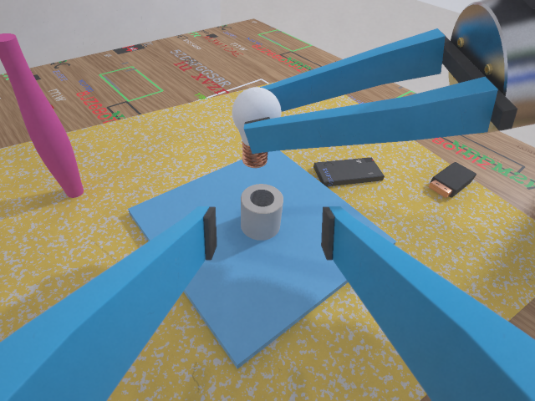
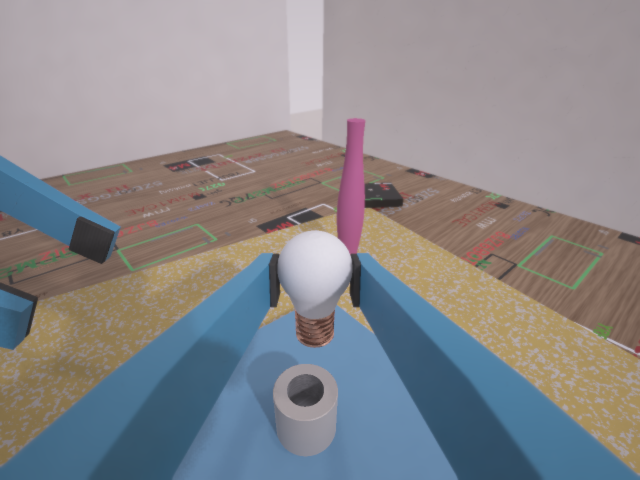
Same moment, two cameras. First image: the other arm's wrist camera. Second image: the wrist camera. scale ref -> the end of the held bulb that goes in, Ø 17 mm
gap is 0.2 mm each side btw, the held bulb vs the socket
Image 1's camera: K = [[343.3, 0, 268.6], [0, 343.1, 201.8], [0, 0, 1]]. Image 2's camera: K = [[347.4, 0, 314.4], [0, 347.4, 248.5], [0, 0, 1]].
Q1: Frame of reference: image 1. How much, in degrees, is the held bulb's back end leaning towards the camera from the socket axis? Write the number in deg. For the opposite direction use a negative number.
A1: 0
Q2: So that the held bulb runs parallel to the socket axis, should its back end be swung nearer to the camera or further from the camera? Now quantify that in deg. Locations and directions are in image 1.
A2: 0 deg
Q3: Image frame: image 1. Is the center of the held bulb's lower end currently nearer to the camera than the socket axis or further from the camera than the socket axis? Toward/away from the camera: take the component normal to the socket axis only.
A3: Further
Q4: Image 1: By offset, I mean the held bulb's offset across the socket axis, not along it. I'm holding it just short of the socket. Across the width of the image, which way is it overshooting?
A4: To the left.
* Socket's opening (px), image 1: [262, 197]
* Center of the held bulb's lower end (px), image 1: [254, 160]
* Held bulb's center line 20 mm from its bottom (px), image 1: [255, 135]
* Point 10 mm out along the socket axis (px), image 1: [262, 187]
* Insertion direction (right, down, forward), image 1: [-0.06, 0.70, 0.71]
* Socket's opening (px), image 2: [305, 389]
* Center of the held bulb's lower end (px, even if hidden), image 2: [314, 334]
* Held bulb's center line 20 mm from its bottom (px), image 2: [314, 298]
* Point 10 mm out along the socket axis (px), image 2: [305, 375]
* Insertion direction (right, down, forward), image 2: [0.00, 0.85, 0.53]
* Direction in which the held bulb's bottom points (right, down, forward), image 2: [0.00, 0.85, 0.53]
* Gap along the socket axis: 29.8 mm
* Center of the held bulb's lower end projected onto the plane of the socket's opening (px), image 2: [314, 378]
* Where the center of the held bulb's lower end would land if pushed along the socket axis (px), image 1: [253, 193]
